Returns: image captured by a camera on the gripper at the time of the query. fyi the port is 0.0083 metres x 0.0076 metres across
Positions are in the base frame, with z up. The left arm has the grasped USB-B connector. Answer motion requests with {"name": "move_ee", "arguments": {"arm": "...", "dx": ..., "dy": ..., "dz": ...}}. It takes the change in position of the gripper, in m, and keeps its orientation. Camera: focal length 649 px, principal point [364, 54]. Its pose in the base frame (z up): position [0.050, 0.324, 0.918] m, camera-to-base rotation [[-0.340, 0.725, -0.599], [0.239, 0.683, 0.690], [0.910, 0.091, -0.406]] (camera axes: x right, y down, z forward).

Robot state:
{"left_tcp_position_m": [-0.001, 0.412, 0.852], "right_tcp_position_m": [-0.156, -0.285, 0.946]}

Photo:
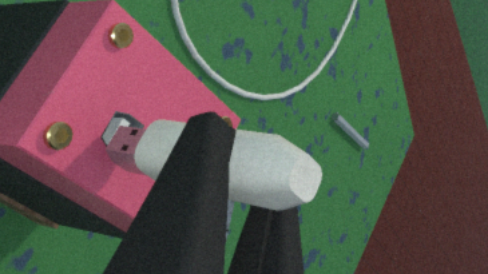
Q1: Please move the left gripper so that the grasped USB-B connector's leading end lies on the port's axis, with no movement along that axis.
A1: {"name": "move_ee", "arguments": {"arm": "left", "dx": -0.003, "dy": 0.000, "dz": 0.000}}

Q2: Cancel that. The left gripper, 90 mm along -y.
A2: {"name": "move_ee", "arguments": {"arm": "left", "dx": 0.000, "dy": -0.090, "dz": 0.000}}
